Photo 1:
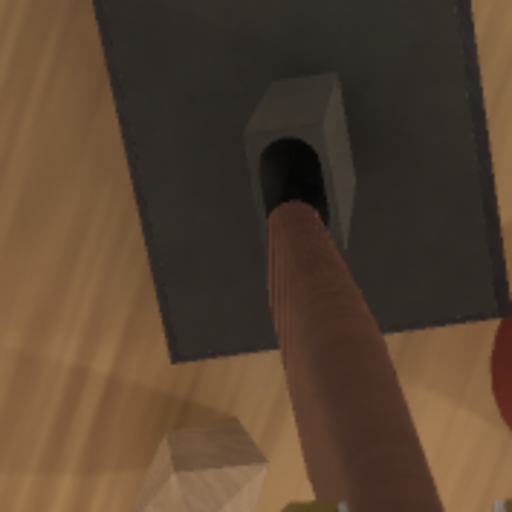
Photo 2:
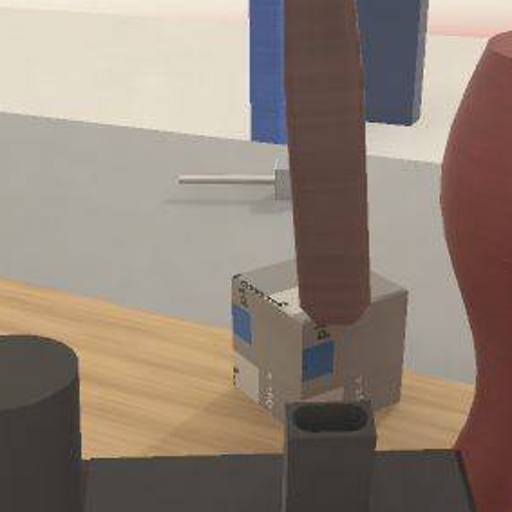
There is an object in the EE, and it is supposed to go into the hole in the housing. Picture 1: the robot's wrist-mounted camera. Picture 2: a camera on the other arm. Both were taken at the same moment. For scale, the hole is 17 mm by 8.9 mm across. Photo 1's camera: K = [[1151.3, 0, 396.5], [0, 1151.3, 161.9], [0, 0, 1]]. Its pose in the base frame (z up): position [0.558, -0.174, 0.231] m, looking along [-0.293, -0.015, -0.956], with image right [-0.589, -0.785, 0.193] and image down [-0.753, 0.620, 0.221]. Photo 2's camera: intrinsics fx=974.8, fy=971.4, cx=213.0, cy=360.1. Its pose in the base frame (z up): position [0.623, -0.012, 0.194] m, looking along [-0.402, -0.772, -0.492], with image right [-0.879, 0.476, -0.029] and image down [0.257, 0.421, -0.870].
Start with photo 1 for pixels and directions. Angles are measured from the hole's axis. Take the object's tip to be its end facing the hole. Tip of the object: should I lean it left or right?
Right.

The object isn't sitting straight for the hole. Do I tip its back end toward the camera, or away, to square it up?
Away

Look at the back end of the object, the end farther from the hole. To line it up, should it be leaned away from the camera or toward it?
Away

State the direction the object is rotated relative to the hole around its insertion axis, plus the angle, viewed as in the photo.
clockwise, 8°

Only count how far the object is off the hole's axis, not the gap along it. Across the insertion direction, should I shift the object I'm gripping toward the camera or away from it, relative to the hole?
I should shift it away from the camera.

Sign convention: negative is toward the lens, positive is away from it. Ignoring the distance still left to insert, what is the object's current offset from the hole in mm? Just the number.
-0.8
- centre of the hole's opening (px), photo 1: x=294, y=195
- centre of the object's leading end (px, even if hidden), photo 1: x=293, y=255
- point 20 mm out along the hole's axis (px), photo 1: x=280, y=240
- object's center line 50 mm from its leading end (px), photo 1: x=344, y=402
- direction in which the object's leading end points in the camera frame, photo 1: [-0.17, -0.15, 0.98]
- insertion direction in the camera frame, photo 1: [0.00, -0.25, 0.97]
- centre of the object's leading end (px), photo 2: x=335, y=320
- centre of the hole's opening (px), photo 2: x=330, y=417
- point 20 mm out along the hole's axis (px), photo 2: x=334, y=349
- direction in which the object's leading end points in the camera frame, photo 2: [0.11, 0.86, 0.50]
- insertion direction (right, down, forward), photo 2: [0.03, 0.76, 0.65]
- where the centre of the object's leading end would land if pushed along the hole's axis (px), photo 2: x=329, y=411
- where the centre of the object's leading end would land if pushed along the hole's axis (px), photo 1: x=309, y=193
